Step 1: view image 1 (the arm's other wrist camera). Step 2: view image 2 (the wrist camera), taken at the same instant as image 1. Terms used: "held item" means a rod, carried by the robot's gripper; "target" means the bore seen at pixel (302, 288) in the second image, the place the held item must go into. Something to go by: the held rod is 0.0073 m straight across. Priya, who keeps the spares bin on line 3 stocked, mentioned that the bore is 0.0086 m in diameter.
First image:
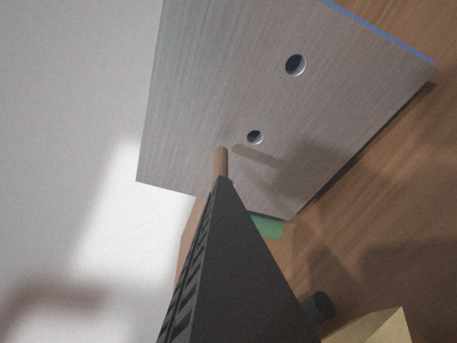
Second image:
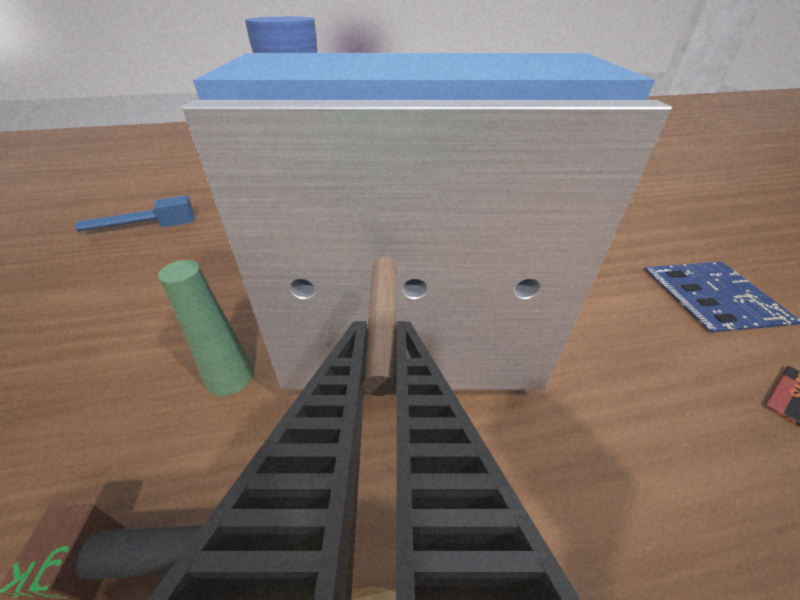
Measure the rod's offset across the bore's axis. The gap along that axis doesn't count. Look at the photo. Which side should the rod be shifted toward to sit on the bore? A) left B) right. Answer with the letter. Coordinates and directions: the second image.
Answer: A
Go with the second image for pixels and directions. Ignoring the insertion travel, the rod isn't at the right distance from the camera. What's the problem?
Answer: It's too close to the camera.
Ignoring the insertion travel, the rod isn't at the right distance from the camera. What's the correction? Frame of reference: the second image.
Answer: Move it farther from the camera.
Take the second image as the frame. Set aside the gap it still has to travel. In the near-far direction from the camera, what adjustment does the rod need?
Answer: Move it farther from the camera.
